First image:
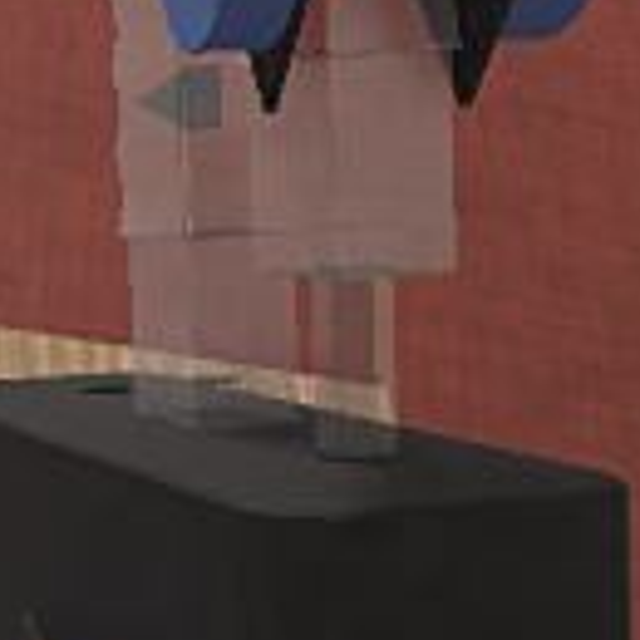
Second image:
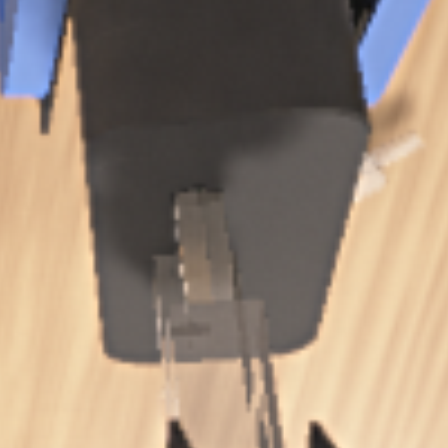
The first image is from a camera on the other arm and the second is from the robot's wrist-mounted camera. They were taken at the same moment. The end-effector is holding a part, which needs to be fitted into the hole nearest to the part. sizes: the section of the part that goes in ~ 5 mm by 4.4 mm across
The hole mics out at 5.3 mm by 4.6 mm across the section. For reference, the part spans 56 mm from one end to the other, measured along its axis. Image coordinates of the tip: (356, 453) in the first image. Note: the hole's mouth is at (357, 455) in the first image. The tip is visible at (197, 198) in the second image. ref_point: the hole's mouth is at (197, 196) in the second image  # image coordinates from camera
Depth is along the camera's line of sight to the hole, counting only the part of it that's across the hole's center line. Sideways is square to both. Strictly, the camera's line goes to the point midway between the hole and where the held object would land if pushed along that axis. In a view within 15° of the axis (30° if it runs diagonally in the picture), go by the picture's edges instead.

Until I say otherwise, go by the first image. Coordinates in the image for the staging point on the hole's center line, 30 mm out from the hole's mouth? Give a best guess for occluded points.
(343, 6)
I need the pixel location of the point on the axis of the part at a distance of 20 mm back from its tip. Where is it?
(347, 155)
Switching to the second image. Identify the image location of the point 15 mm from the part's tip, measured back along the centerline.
(216, 349)
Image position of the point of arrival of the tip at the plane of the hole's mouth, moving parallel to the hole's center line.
(197, 196)
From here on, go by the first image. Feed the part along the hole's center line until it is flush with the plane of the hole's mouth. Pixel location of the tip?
(356, 455)
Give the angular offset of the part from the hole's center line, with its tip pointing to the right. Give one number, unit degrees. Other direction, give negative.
0
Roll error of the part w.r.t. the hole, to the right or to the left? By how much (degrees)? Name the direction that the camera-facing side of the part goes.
Hard to tell from this view: probably between 5° left and 24° right. A closer look or another angle would help.
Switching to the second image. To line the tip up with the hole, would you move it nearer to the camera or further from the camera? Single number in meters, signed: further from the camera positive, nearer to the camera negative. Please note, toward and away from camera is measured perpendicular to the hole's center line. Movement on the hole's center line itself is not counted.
0.0000
